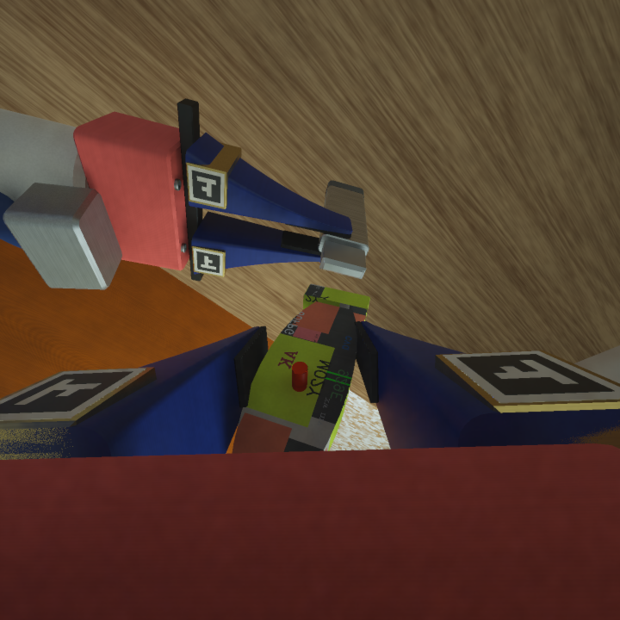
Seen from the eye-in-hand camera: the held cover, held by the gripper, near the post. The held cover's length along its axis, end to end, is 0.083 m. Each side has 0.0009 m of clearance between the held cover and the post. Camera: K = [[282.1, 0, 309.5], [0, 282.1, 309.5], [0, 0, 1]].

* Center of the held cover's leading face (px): [338, 300]
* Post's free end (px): [342, 270]
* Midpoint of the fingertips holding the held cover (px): [311, 342]
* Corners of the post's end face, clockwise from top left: [323, 261], [364, 271], [360, 279], [321, 269]
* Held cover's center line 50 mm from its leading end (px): [302, 390]
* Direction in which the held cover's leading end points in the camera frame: [0.31, -0.62, 0.72]
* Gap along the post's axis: 18.7 mm
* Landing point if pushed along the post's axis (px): [339, 275]
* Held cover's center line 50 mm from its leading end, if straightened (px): [334, 400]
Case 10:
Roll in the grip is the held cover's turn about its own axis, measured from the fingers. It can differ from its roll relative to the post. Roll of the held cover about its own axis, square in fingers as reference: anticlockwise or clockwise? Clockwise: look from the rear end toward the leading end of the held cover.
Clockwise
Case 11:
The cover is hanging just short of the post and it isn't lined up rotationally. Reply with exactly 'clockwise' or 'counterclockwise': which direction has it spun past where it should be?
counterclockwise
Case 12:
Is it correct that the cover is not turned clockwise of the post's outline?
Yes
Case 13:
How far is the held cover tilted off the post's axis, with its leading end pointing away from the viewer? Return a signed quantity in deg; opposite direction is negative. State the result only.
+4
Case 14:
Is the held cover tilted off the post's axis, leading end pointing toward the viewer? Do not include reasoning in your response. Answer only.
No
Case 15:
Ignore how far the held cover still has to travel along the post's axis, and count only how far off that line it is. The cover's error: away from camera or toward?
Away from the camera.
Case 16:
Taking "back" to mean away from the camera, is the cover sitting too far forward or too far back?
too far back
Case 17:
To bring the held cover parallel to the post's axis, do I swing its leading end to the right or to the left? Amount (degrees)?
Left, 12°
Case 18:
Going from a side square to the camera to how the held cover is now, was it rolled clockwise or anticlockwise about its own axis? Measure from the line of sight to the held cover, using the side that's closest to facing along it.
Anticlockwise
